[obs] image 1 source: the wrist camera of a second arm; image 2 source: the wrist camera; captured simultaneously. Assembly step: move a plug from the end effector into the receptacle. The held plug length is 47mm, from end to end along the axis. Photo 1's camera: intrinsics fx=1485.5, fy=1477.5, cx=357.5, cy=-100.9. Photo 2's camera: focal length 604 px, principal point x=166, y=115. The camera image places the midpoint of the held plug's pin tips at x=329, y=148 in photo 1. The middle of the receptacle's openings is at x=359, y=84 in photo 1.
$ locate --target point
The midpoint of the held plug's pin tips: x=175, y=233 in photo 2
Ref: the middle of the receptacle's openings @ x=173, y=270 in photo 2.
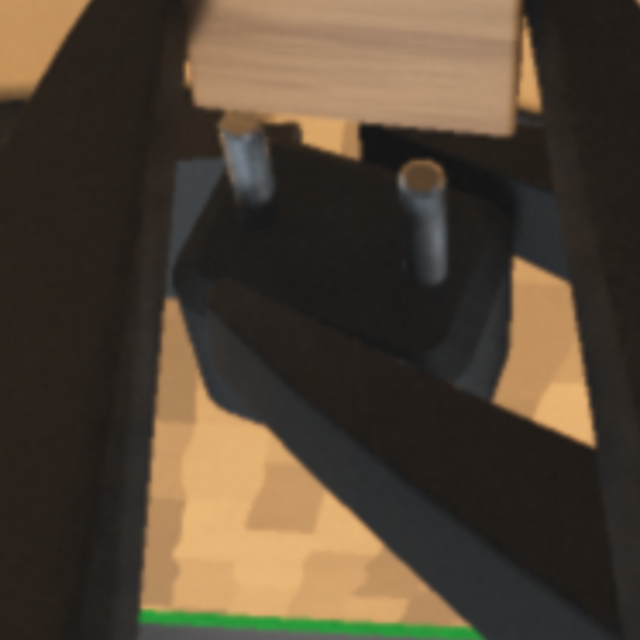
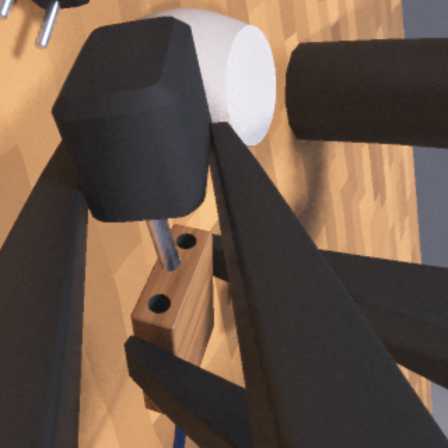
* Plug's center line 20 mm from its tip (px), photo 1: x=343, y=253
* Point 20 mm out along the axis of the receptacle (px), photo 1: x=365, y=225
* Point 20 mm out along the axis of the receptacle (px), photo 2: x=168, y=209
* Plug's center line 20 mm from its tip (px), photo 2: x=155, y=165
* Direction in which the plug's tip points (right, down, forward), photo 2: [0.22, 0.82, 0.53]
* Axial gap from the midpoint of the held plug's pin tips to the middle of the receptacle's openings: 9.2 mm
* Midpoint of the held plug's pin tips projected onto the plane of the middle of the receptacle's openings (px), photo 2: x=177, y=260
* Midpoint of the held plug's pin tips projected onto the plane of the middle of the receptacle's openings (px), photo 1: x=325, y=80

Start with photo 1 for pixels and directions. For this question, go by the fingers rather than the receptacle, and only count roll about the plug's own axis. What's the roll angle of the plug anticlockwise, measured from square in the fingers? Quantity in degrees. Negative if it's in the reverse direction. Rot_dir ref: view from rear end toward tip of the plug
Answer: -10

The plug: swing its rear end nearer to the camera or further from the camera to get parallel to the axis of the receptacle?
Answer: Nearer

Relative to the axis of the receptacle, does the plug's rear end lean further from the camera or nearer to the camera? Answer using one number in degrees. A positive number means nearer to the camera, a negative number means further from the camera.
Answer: -9

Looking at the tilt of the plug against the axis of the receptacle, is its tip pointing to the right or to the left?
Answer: Left

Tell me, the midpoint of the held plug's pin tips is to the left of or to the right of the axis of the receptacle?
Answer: Left

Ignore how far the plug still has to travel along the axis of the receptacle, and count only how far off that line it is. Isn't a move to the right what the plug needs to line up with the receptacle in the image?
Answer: Yes

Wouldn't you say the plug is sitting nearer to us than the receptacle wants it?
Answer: No

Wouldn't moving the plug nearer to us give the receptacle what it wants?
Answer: Yes

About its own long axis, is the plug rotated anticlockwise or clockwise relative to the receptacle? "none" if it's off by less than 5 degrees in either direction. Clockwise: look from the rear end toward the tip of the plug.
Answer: Anticlockwise

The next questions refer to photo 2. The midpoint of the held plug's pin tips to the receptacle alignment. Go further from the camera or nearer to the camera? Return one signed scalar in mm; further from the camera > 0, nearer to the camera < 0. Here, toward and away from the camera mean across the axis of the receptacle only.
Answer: -3.0
